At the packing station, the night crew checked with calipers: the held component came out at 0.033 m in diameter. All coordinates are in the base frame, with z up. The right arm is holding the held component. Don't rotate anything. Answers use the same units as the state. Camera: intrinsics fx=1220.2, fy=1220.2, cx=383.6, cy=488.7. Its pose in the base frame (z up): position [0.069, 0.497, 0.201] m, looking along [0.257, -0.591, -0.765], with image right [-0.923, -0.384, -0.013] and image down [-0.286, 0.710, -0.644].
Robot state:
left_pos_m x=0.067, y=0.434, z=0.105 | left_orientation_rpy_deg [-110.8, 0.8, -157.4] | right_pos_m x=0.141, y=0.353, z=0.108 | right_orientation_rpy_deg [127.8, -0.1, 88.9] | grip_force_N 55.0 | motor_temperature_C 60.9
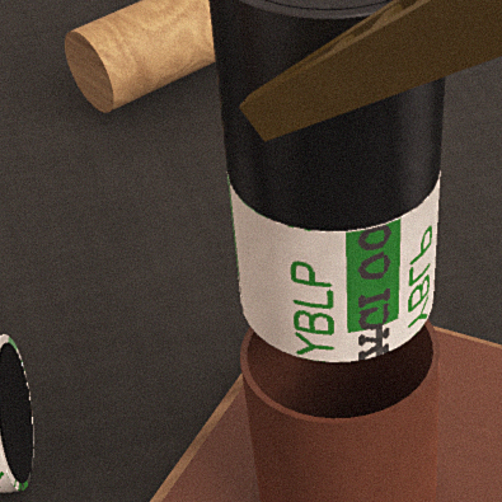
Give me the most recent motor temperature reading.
60.9 C
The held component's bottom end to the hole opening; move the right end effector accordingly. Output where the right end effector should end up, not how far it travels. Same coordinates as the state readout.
x=0.141, y=0.353, z=0.095
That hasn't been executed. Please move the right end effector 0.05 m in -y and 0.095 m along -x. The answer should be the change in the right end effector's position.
x=-0.095, y=-0.050, z=0.000
